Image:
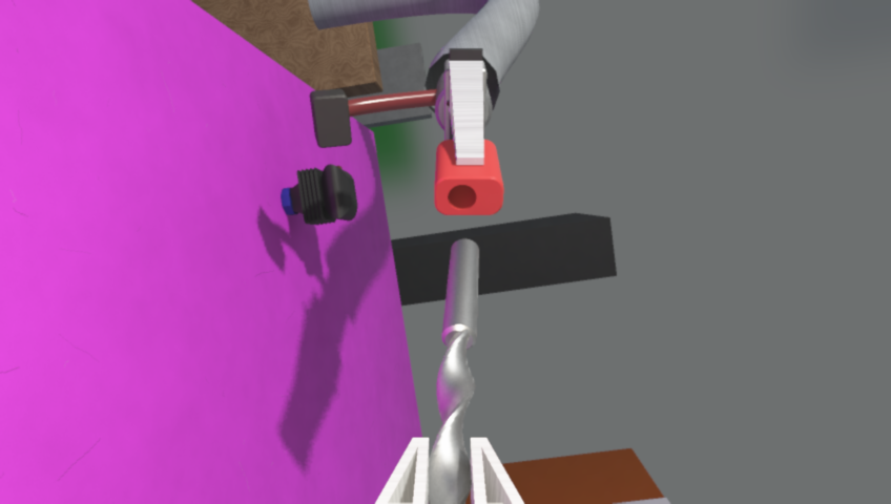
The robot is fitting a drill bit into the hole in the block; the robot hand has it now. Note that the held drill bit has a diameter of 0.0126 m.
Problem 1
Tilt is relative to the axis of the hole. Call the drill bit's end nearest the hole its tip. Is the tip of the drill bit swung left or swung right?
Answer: It's swung right.
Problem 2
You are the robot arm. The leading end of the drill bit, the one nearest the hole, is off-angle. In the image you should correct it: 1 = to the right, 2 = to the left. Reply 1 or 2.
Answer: 2
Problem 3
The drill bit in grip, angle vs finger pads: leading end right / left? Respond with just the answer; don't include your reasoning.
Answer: right
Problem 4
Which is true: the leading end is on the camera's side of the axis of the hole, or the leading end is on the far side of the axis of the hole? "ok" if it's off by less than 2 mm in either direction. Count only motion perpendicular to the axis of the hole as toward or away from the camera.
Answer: camera's side
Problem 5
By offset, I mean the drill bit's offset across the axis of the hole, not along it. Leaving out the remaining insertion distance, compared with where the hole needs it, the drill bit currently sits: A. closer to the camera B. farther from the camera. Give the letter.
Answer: A
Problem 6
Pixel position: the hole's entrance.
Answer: (462, 197)
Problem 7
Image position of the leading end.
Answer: (465, 249)
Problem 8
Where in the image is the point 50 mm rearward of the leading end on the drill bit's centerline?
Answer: (460, 325)
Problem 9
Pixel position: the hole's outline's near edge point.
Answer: (461, 184)
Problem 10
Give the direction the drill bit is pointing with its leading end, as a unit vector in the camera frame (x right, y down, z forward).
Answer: [0.07, -0.57, 0.82]
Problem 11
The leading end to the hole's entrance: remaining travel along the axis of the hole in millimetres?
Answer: 61.2 mm
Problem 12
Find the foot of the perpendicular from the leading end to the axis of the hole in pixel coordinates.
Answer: (464, 260)
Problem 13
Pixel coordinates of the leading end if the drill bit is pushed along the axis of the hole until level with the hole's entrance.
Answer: (462, 187)
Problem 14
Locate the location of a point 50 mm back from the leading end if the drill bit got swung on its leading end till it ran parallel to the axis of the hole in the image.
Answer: (468, 324)
